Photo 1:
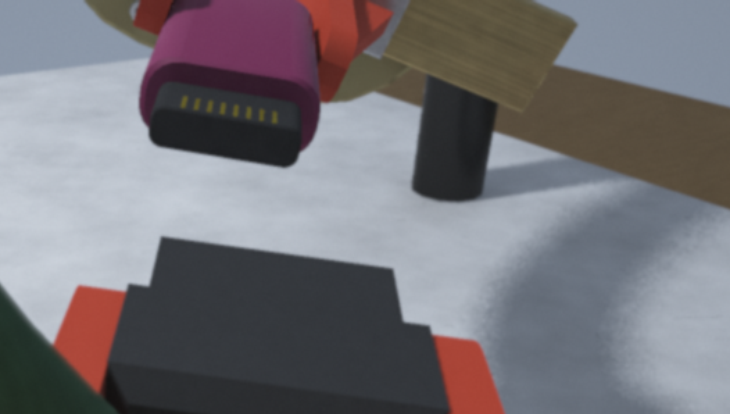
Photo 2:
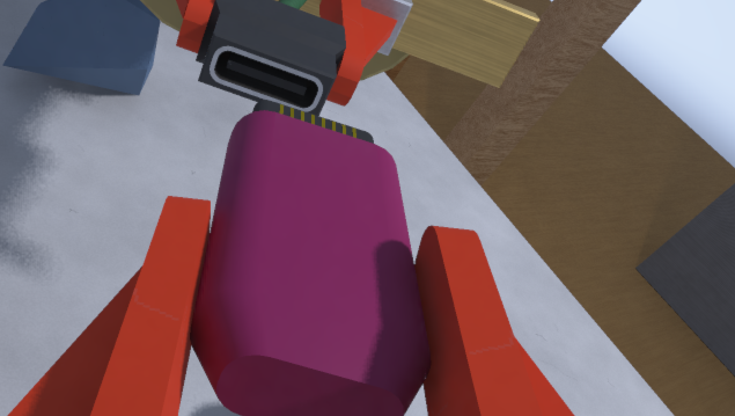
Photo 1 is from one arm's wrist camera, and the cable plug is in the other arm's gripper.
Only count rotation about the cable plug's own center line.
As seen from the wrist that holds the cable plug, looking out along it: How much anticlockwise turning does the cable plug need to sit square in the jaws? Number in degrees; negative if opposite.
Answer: +12
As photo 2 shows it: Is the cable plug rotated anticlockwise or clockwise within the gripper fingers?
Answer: Clockwise
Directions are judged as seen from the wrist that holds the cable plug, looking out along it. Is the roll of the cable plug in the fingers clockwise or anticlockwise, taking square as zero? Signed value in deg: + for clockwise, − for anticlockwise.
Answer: +12
